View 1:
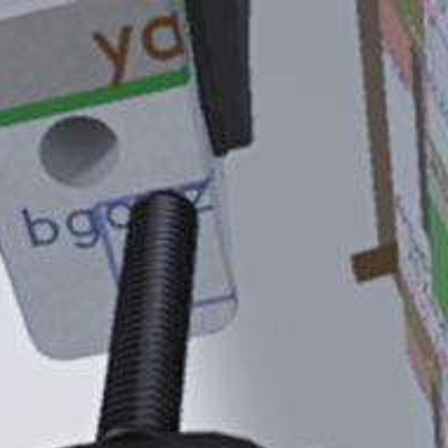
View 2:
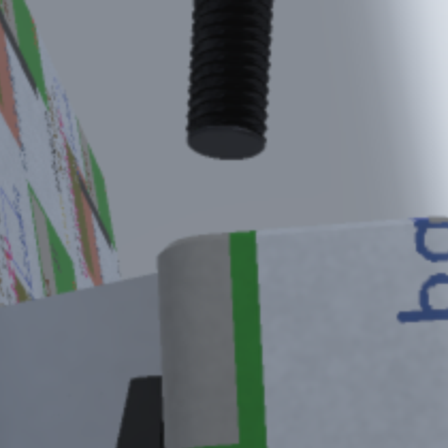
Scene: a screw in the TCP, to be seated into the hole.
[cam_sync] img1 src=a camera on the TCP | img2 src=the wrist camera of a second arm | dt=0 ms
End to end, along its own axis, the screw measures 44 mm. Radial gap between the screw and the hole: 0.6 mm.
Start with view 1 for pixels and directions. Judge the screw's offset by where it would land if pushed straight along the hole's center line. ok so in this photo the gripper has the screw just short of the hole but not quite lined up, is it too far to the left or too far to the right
too far to the right
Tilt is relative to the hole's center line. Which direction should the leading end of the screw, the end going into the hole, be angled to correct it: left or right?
left
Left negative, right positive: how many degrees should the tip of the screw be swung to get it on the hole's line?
-6°
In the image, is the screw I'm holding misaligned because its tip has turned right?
Yes
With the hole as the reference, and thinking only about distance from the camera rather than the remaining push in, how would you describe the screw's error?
Closer to the camera than the target
